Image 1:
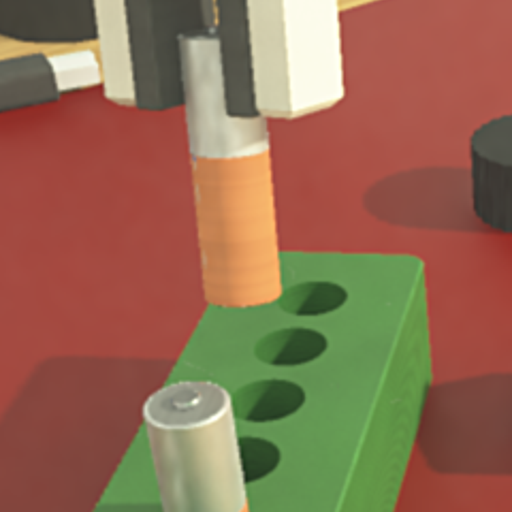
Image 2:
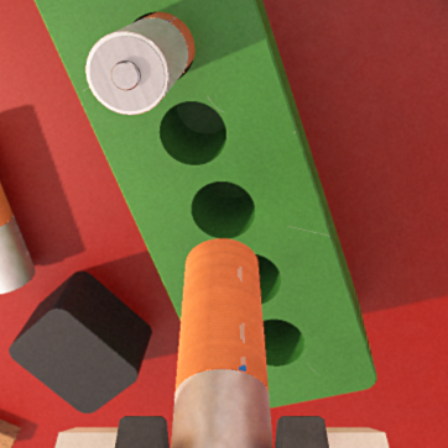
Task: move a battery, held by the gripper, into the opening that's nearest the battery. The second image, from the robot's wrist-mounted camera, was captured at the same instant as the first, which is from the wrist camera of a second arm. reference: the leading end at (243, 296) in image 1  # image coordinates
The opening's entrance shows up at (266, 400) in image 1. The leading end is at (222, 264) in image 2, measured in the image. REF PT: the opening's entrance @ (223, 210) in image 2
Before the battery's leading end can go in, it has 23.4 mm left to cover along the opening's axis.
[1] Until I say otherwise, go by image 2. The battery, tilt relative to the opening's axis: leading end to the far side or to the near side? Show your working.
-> Leading end at (222, 264)
30 mm back along its center line: (222, 406)
If it were straight, that would be at (202, 378)
The difference has a component of 28.1 px to the far side
At about 5.18 px/mm, that's 28.1 / 5.18 = 5.4 mm
Its rear end leans asin(5.4 / 30) = 10° that way, so its leading end points to the near side
=> Near side

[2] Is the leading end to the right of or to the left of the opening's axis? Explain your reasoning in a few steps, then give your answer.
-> Leading end at (222, 264), opening at (223, 210)
Gap along the axis ≈ 23.4 mm
Pushed straight in, it lands at (231, 211)
Its miss has a component of 8.0 px right
Scale that way ≈ 4.16 px/mm
Offset = 8.0 / 4.16 = 1.9 mm
=> Right
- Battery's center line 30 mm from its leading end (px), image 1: (228, 142)
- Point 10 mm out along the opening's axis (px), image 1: (260, 357)
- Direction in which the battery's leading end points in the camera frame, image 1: [0.02, 0.94, 0.35]
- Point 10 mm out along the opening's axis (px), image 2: (218, 231)
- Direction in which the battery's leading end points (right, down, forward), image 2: [0.00, -0.53, 0.85]
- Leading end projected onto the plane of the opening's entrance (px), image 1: (258, 398)

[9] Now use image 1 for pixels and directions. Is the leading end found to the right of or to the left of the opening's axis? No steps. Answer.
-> Left

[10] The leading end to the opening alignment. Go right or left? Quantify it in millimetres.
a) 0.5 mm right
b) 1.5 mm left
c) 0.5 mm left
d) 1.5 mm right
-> d

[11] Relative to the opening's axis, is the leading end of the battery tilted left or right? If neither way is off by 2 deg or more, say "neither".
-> Left

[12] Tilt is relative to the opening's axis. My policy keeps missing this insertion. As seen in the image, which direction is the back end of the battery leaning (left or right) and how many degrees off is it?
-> Right, 3 degrees
